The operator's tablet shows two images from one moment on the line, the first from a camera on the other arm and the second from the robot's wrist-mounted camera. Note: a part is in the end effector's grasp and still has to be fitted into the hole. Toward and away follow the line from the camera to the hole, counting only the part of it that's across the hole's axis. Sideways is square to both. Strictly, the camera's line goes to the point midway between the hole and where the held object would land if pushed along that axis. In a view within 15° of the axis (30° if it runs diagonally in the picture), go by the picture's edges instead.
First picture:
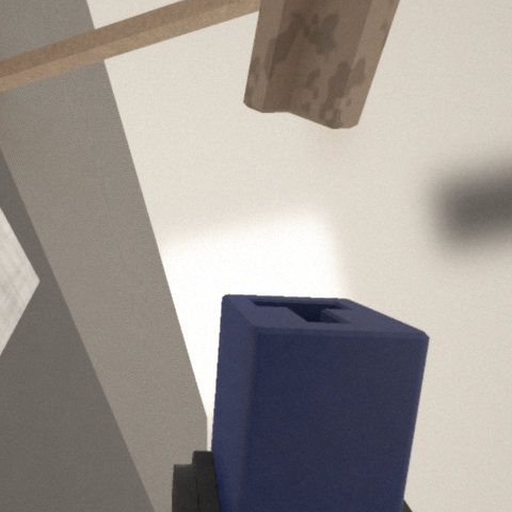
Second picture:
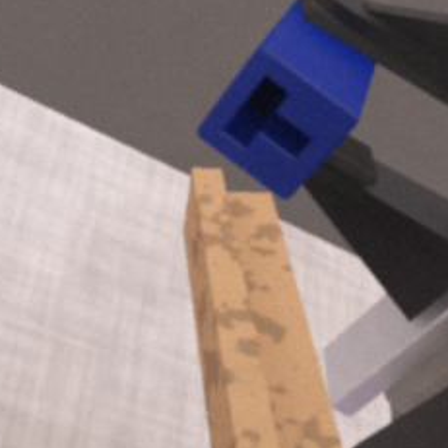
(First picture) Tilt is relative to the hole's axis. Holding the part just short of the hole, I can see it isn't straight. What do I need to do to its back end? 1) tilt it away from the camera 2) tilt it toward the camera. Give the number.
1
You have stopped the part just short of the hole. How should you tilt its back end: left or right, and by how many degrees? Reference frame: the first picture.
Left, 10°
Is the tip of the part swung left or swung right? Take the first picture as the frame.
It's swung left.
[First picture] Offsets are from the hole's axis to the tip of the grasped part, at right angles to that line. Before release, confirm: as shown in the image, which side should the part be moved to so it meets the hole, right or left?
Right
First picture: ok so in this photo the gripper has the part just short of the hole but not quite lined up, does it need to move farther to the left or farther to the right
farther to the right
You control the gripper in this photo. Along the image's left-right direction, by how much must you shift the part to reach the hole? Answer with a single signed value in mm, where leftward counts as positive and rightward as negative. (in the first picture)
-1.8 mm
